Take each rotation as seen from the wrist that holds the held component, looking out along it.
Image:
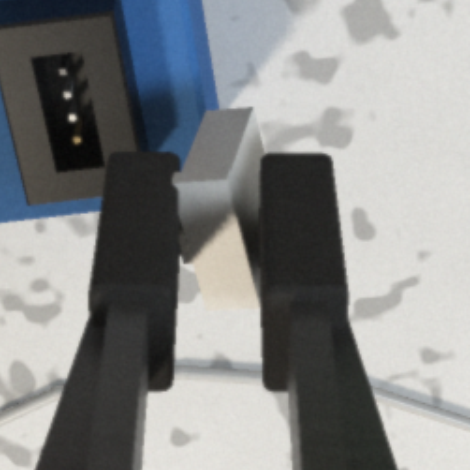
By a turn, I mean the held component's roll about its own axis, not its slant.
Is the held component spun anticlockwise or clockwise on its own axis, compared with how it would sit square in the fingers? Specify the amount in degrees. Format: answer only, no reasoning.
anticlockwise, 13°
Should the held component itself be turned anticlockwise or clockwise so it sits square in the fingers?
clockwise
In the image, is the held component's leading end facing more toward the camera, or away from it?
away
